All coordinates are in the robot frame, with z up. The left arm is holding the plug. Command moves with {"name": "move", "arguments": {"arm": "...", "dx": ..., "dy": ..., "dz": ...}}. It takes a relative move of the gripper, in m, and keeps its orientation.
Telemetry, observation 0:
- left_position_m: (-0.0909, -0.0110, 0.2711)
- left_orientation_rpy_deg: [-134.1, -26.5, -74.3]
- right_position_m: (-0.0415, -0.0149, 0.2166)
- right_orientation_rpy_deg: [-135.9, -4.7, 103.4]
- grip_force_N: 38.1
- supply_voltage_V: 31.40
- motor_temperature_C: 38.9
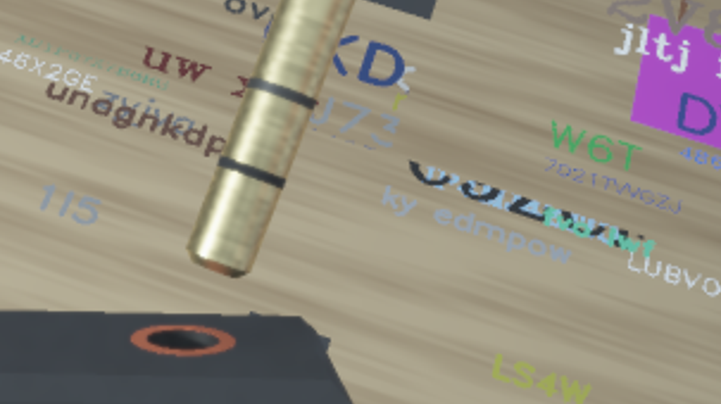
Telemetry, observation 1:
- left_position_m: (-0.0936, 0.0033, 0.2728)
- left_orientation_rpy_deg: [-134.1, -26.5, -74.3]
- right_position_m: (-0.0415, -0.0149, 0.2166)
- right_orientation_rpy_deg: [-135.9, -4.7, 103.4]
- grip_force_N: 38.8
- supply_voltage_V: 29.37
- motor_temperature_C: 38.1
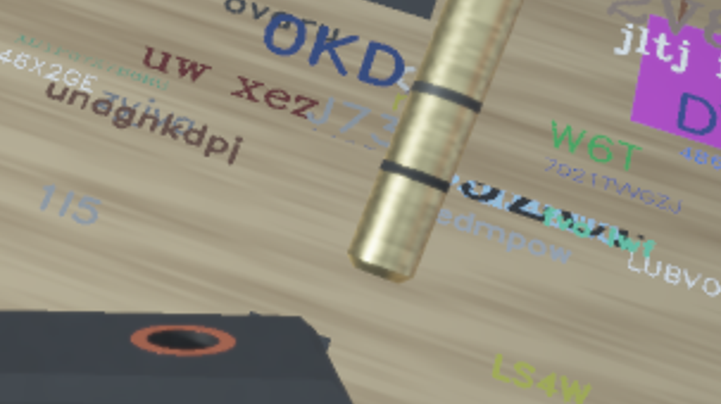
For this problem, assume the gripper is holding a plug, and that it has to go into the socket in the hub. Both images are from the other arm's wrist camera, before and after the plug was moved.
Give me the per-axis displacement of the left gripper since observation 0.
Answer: (-0.0027, 0.0143, 0.0017)

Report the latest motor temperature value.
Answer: 38.1 C
